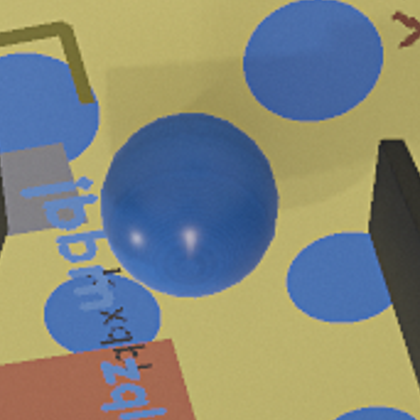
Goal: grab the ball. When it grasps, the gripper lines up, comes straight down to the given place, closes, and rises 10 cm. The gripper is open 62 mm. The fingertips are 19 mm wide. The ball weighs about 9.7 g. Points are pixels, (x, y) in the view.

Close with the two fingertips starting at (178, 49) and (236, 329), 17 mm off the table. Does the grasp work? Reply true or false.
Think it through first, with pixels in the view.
Way in: clear.
The fingers overlap it by 15 mm from their tips.
Width at the pads: 30 mm
Once gripped, the pads press on it about 10° from head-on.
Weight: about 9.7 g
Center of mass: (189, 202), 4 mm horizontally from the middle of where it's gripped
The pads can hold that.
Answer: true
